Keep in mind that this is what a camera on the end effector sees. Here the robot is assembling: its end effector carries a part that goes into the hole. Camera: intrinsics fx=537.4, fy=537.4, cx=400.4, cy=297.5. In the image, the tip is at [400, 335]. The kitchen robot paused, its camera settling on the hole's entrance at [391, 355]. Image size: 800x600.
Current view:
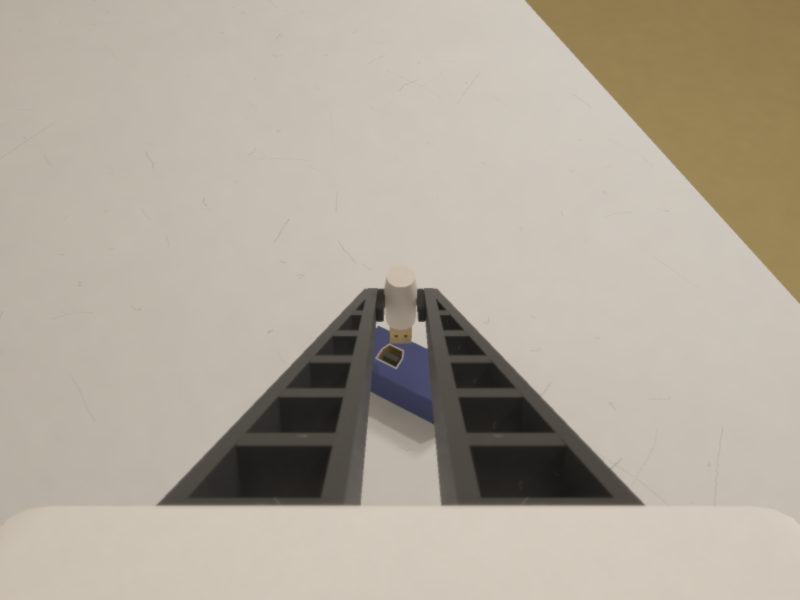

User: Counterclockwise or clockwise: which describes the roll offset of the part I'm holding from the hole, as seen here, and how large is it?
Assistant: Counterclockwise, 29°.
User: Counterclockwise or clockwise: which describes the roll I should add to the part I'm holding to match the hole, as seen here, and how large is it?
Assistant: Clockwise, 29°.
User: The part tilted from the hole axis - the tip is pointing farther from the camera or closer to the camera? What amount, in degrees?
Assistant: farther, 3 deg
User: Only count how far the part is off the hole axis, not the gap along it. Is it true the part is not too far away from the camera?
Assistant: Yes
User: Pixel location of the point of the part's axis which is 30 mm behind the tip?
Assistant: [400, 289]
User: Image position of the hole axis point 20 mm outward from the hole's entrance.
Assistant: [392, 327]
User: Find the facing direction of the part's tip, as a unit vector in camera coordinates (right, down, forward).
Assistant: [0.00, 0.57, 0.82]
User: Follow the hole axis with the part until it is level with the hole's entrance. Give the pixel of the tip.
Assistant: [399, 359]
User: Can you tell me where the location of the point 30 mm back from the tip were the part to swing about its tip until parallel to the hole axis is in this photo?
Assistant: [404, 285]
